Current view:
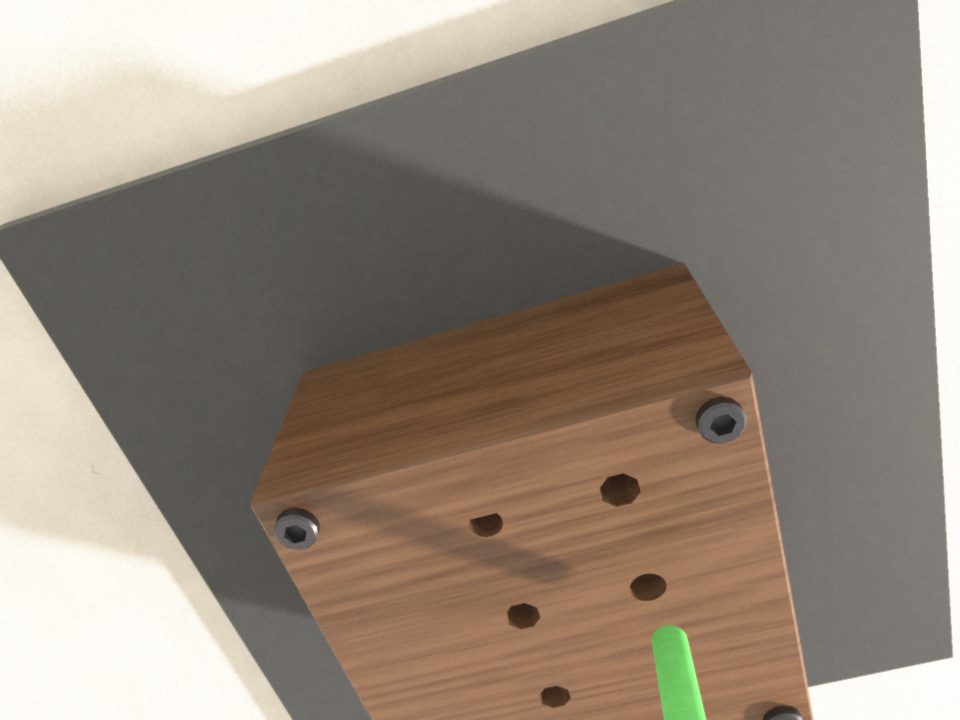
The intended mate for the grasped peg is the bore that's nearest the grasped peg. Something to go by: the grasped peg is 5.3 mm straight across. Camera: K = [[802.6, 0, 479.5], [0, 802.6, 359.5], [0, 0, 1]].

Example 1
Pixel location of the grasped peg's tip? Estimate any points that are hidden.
[669, 638]
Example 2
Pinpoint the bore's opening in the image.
[648, 587]
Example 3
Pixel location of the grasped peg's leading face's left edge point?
[655, 640]
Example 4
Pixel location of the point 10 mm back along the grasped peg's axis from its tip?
[677, 682]
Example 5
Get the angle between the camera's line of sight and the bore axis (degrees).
45.1
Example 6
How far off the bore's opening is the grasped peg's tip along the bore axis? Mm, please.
8 mm
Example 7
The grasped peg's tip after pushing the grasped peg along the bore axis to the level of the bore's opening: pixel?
[659, 601]
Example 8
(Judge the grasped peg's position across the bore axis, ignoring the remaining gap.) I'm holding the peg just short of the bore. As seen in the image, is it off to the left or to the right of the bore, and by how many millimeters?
To the right, 1 mm
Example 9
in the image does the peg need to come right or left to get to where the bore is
left
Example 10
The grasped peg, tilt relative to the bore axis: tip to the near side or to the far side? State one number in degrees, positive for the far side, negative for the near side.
12.9
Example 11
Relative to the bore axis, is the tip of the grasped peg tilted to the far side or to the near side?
Far side
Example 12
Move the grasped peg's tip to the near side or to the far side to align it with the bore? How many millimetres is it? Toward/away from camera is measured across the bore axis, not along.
3 mm to the near side
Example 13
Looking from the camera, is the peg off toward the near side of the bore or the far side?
Far side
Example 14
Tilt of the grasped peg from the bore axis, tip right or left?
Right
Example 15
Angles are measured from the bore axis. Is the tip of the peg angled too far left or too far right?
Too far right
